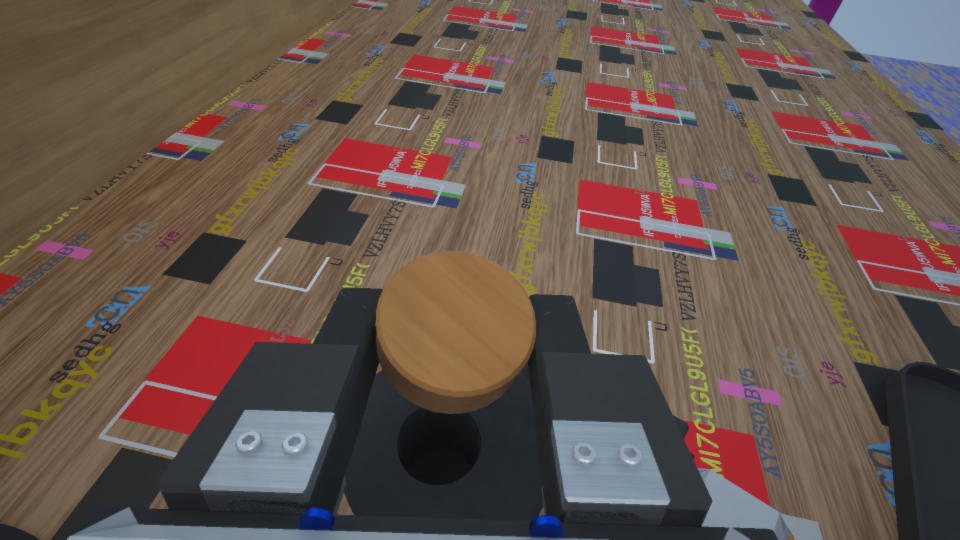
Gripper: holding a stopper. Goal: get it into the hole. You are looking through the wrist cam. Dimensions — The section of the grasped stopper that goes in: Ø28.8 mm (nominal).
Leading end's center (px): [440, 375]
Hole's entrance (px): [439, 441]
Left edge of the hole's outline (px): [396, 443]
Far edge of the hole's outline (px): [438, 402]
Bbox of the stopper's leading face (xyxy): [403, 341, 477, 412]
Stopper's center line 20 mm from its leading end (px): [447, 351]
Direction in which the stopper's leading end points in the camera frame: [-0.17, 0.54, 0.83]
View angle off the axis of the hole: 22.9°
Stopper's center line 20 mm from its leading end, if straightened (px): [440, 340]
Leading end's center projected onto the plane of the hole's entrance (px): [441, 410]

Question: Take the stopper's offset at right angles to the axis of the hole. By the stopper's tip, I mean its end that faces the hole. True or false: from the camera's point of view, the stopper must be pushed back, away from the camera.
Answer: False

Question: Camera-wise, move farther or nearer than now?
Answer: Nearer

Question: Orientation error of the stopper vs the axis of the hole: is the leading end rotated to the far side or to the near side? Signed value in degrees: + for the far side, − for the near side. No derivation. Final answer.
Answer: 10.6

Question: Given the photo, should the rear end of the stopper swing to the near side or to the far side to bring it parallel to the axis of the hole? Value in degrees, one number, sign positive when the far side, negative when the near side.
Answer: 10.6
